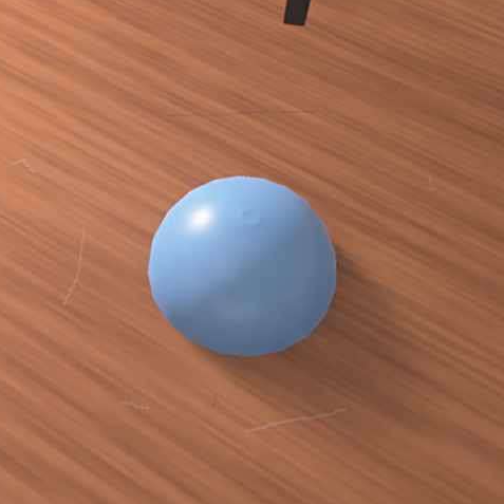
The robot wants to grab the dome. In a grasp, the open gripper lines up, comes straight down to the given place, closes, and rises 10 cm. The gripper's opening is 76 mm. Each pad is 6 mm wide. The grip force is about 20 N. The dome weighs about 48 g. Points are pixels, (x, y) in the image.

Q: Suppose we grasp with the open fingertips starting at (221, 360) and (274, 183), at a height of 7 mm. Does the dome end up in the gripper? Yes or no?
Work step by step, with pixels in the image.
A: Way in: clear.
The fingers overlap it by 26 mm from their tips.
Width at the pads: 65 mm
Once gripped, the pads press on it about 15° from head-on.
Weight: about 48 g
Center of mass: (244, 251), 3 mm horizontally from the middle of where it's gripped
The pads can hold that.
Answer: Yes
